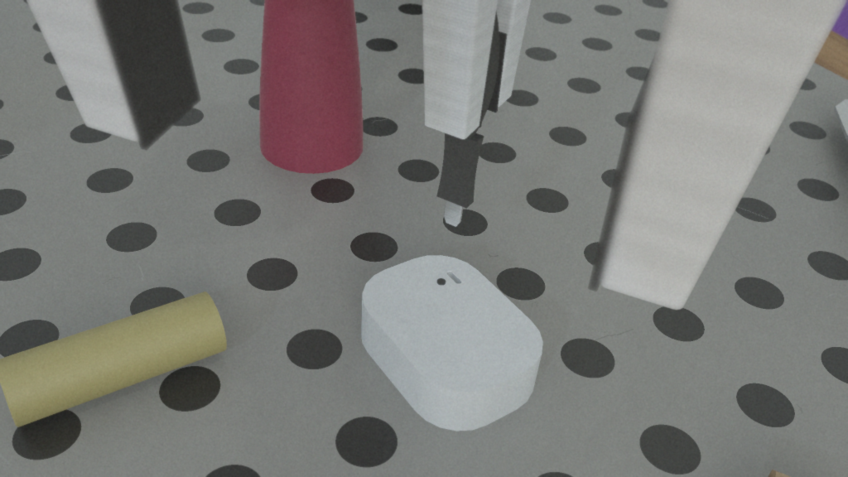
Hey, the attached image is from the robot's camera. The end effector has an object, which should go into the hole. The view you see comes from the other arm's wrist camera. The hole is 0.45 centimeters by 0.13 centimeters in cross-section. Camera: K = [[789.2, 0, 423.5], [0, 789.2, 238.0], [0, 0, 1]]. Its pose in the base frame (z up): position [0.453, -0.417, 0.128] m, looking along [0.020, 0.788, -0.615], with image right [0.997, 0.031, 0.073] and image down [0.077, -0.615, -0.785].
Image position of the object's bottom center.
(451, 224)
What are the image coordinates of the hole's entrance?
(454, 277)
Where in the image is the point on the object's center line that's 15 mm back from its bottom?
(459, 165)
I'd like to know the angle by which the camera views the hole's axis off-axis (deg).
49
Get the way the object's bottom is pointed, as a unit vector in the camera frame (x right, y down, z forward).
[-0.10, 0.80, 0.59]
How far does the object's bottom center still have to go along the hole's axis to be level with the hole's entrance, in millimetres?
13 mm
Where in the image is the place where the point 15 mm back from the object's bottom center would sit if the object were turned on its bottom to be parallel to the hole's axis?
(458, 166)
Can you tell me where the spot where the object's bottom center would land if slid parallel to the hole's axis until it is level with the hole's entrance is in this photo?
(446, 268)
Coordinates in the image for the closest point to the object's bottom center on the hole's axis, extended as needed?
(459, 232)
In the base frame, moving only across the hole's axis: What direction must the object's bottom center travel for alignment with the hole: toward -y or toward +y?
-y
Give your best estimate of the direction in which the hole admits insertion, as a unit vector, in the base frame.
[0.00, 0.00, -1.00]
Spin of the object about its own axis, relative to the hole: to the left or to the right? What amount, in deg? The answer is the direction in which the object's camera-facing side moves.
25 deg right
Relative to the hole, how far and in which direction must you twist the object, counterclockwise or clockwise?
Twist it 25° clockwise.
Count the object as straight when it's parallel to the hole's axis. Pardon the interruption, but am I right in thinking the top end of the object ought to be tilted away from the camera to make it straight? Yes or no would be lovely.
No
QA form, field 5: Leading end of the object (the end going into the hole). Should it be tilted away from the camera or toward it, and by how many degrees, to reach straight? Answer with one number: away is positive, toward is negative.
2°
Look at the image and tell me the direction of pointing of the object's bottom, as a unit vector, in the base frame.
[-0.02, -0.04, -1.00]
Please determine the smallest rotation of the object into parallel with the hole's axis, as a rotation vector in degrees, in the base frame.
[2, -1, 0]
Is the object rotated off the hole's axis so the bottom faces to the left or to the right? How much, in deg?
1 deg left
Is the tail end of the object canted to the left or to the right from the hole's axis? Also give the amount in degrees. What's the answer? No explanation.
1 deg right
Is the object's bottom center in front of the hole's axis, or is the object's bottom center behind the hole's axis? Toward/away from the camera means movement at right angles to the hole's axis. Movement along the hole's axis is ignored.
Behind
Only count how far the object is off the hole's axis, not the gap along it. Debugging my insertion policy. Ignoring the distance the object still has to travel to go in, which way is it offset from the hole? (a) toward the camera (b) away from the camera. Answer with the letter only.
b
